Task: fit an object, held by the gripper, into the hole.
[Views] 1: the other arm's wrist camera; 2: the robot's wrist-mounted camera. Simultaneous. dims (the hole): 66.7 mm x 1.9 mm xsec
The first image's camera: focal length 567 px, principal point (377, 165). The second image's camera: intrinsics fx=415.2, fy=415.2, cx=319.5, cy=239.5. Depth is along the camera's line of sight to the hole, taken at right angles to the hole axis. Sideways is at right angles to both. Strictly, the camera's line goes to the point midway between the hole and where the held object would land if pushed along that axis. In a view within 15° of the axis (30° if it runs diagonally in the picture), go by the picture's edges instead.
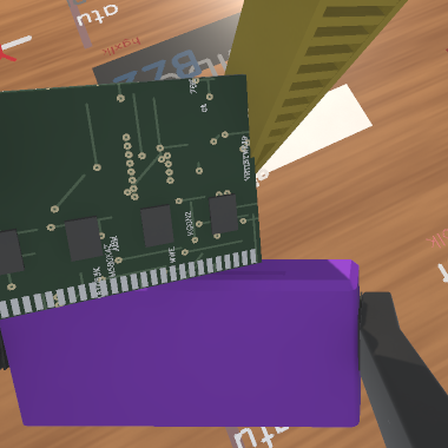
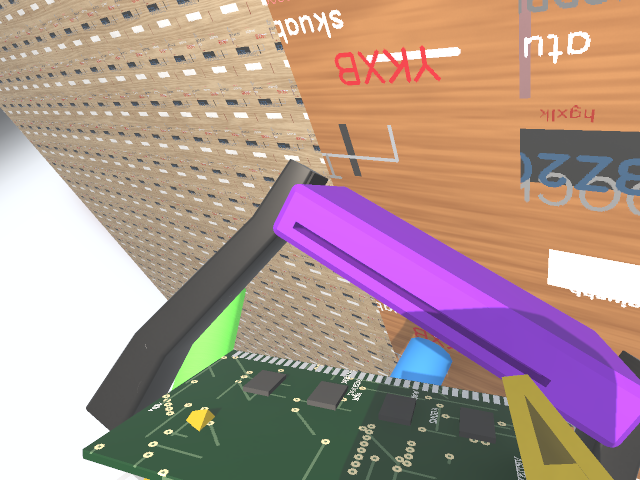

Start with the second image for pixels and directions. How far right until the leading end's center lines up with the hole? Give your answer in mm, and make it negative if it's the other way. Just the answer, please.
1.3

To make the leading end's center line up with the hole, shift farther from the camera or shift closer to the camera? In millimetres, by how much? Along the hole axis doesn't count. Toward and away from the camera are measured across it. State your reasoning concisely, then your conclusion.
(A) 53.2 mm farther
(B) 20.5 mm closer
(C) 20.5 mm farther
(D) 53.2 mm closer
The second image: leading end at (358, 374), hole at (410, 297)
The first image: leading end at (109, 294), hole at (153, 273)
Let g be the gap along the axis, d the offset away from the second image's camera, and s the offset to the right in the second image
s ≈ -1.3 mm
In the second image it looks 21.3 mm out along the axis: 0.27 g + 0.96 d + 0.02 s = 21.3
In the first image it looks -2.8 mm out along the axis: 0.9 g - 0.41 d - 0.17 s = -2.8
Solving: g = 6.0 mm, d = 20.5 mm
Final answer: B

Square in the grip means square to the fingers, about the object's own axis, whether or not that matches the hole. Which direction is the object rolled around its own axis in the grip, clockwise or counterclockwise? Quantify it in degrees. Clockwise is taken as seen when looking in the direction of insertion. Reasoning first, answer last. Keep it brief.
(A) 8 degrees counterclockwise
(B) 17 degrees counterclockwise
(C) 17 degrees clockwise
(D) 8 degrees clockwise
Across its leading end, its midline runs from (237, 353) to (510, 400)
Square in the fingers, that would run from (242, 388) to (506, 357)
So it's rolled about 17° clockwise
Final answer: C

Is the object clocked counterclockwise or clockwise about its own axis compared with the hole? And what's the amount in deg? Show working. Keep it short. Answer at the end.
Across its leading end, its midline runs from (237, 353) to (510, 400)
Matched to the hole, that would run from (250, 298) to (485, 463)
So it's rolled about 28° counterclockwise
Final answer: counterclockwise, 28 degrees

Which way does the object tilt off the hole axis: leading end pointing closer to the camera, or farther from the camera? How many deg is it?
0 degrees
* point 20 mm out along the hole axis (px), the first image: (143, 198)
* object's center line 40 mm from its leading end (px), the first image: (78, 111)
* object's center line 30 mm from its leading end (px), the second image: (313, 449)
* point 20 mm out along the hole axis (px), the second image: (396, 322)
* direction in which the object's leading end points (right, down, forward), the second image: [0.34, -0.10, 0.94]
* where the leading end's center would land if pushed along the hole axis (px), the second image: (364, 364)
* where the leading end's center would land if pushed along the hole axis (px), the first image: (113, 318)
